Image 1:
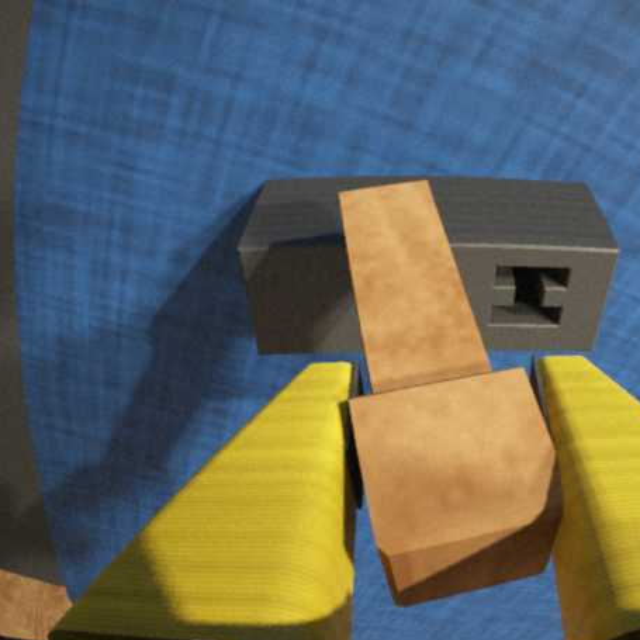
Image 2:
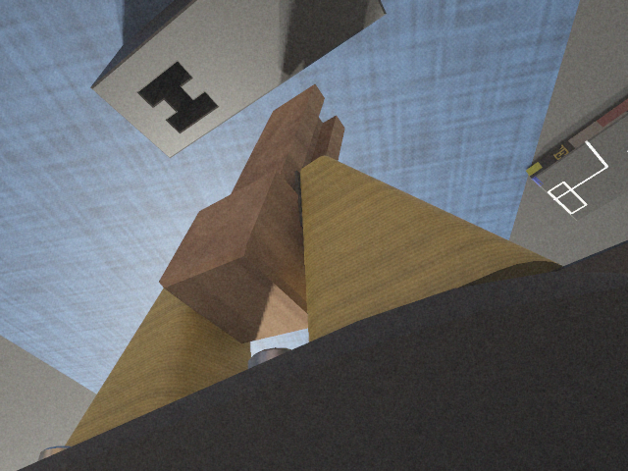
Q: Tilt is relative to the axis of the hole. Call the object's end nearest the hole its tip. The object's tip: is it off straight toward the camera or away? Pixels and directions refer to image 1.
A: Toward, by 9.5°.
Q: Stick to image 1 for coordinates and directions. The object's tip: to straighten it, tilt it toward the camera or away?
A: Away, by 9.5°.
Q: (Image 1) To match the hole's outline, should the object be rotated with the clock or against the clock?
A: with
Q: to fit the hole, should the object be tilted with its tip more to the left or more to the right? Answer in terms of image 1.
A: right
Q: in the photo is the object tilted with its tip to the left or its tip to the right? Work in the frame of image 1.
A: left
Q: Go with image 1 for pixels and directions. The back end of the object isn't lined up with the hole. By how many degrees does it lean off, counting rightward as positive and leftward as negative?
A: +8.5°
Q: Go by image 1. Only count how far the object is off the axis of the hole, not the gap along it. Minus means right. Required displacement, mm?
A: -26.8 mm
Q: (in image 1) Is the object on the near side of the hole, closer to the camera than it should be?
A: Yes
